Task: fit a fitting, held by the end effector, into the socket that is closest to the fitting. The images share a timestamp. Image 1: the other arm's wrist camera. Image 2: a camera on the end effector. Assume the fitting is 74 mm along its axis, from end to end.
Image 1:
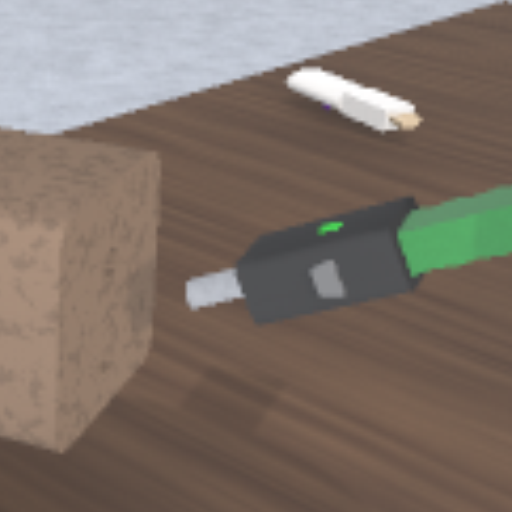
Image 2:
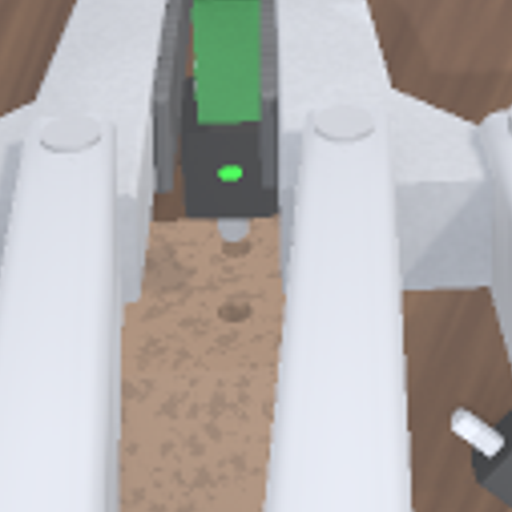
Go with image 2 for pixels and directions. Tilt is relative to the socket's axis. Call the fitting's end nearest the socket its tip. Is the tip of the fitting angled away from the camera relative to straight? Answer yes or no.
yes
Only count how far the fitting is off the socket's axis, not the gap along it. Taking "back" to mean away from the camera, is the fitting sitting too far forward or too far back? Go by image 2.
too far back
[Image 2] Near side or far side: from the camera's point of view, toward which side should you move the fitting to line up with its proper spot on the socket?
Near side
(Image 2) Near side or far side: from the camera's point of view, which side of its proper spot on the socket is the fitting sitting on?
Far side
